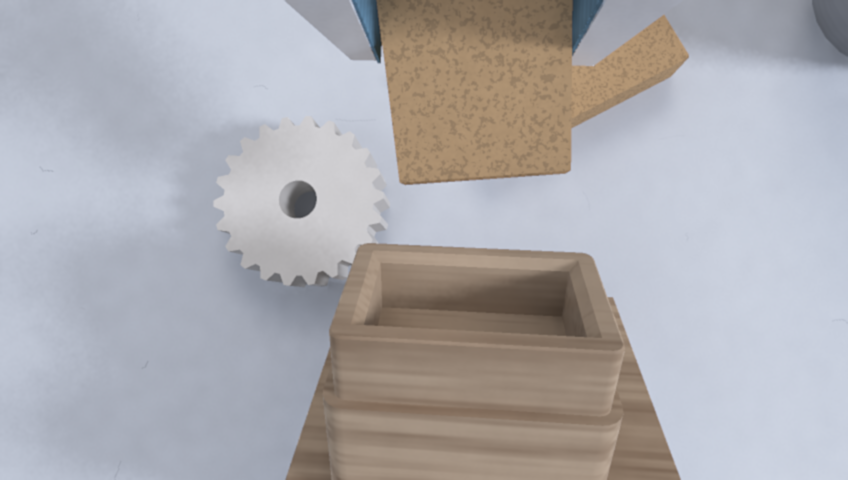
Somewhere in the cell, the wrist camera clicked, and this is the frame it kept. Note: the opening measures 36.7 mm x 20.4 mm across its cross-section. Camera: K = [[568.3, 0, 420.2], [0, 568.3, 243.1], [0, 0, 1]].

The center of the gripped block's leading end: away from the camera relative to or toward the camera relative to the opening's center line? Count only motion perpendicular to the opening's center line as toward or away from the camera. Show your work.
Tip at [483, 168], opening at [474, 289]
Gap along the axis ≈ 15.2 mm
Pushed straight in, it lands at [478, 237]
Its miss has a component of 51.5 px away from the camera
Scale that way ≈ 2.69 px/mm
Offset = 51.5 / 2.69 = 19.1 mm
Final answer: Away
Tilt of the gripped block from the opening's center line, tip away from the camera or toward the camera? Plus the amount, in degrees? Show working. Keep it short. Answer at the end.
If it were straight, the gripped block would be seen about 68° from end-on
It's seen about 72° from end-on
Its tail end leans 72 - 68 = 4° away from the camera, so its tip points toward the camera
Final answer: Toward, 4 degrees
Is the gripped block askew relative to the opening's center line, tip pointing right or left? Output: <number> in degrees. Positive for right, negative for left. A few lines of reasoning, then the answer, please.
Tip at [483, 168]
20 mm back along its center line: [476, 61]
If it were straight, that would be at [490, 62]
The difference has a component of 13.4 px left
At about 5.65 px/mm, that's 13.4 / 5.65 = 2.4 mm
Its tail end leans asin(2.4 / 20) = 7° that way, so its tip points right
Final answer: 7
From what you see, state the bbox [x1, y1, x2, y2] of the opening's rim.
[362, 255, 589, 330]
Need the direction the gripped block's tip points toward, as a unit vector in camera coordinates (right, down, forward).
[0.10, 0.90, 0.41]
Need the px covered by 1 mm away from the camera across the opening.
3.2
